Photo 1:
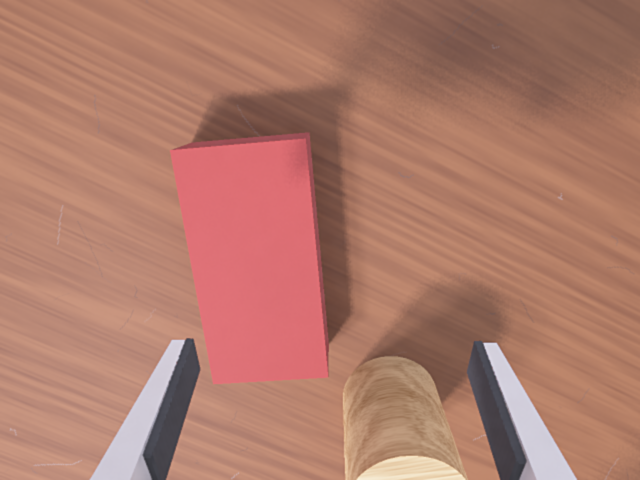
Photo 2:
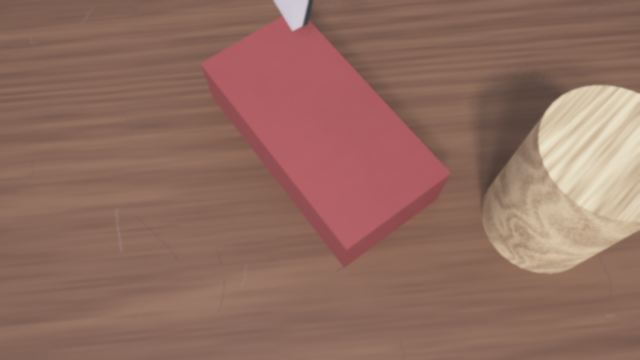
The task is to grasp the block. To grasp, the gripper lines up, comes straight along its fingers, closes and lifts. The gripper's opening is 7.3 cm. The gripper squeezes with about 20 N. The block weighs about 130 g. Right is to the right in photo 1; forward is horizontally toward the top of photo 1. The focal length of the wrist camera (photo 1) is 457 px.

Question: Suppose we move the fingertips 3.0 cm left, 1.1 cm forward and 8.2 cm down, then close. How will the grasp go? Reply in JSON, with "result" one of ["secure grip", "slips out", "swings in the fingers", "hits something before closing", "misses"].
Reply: {"result": "secure grip"}

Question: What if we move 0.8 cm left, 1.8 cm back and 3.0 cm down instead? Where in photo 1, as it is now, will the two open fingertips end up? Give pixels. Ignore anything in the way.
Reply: (204, 350) and (416, 352)

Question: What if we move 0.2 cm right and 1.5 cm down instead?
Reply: (219, 326) and (463, 328)
